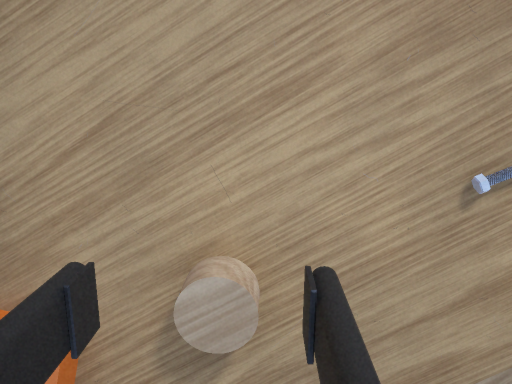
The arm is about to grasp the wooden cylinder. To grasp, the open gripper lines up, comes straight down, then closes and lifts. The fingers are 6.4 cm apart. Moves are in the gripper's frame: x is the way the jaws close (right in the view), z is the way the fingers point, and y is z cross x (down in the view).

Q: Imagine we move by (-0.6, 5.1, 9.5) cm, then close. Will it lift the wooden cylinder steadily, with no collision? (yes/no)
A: yes

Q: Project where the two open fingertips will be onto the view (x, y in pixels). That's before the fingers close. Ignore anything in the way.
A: (163, 295) and (274, 298)
